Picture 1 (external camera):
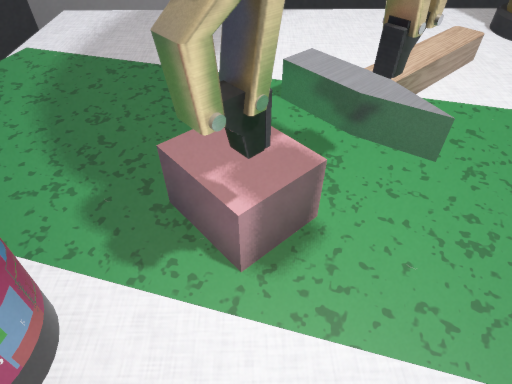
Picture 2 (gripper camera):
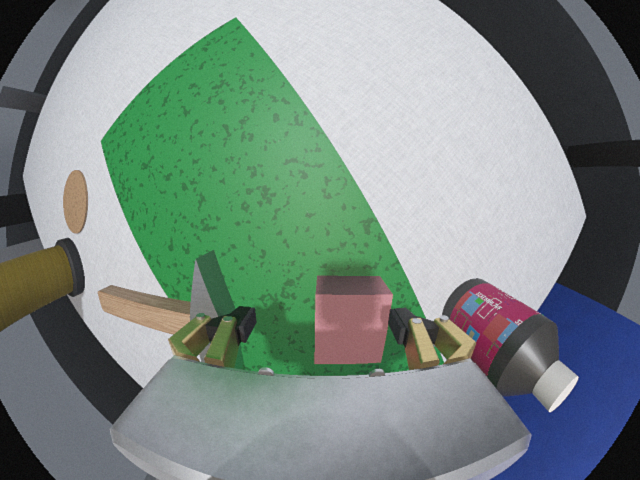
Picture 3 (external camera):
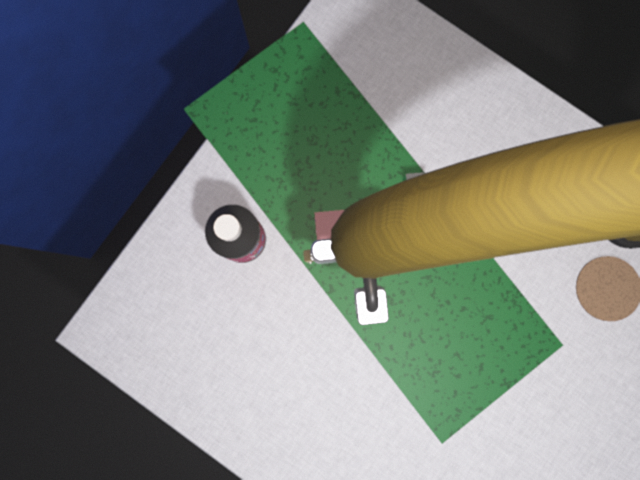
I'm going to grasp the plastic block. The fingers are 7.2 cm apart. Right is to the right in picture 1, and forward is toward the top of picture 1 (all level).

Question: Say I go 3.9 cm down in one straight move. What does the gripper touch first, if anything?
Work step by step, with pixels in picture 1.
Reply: Path of the gripper's tip: (328, 104) to (316, 179)
Height above the table: 6.6 cm to 2.8 cm
After 3.0 cm, a finger hits the plastic block at (259, 203).
Answer: The plastic block
